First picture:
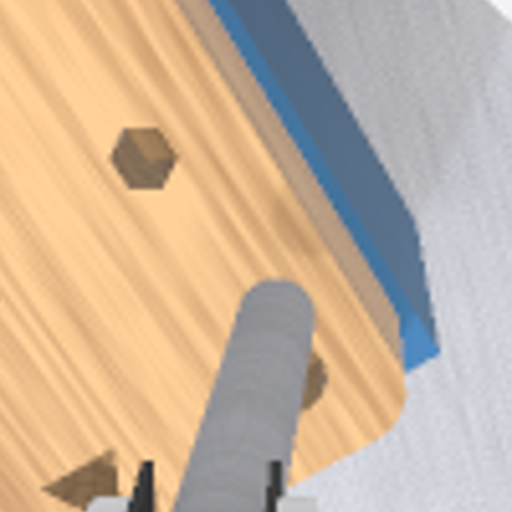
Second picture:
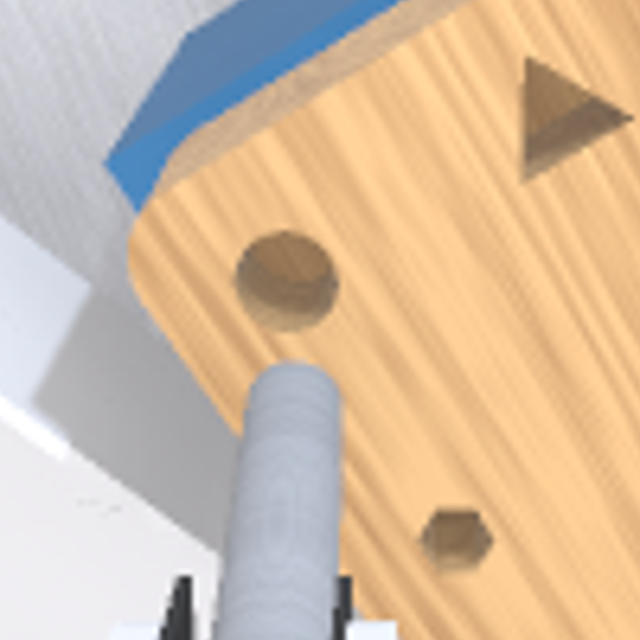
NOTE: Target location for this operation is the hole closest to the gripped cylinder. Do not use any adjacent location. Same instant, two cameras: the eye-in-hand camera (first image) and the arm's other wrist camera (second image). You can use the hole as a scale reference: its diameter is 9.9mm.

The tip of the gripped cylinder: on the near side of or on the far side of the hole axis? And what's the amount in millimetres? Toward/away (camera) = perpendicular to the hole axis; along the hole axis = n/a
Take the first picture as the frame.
near side, 10 mm

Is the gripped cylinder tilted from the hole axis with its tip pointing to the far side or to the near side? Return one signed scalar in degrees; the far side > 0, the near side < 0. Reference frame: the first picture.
-1

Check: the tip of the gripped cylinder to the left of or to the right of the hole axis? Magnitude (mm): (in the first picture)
left, 2 mm

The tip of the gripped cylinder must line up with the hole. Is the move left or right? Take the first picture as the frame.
right

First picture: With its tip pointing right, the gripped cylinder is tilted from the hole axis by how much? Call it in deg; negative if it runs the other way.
2

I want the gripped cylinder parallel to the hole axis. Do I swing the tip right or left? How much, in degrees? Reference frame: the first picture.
left, 2°
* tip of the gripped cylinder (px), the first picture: (277, 315)
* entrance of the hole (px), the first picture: (287, 377)
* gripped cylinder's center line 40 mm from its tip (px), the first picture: (243, 451)
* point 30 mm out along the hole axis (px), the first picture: (277, 474)
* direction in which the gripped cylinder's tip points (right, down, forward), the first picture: [0.02, -0.45, 0.89]
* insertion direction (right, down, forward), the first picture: [-0.02, -0.44, 0.90]
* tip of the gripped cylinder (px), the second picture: (294, 406)
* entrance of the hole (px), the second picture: (286, 282)
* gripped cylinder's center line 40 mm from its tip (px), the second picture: (278, 593)
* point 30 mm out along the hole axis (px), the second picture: (260, 395)
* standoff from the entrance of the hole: 6 mm
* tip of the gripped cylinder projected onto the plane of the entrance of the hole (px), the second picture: (298, 383)
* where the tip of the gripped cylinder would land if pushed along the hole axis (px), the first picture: (279, 299)
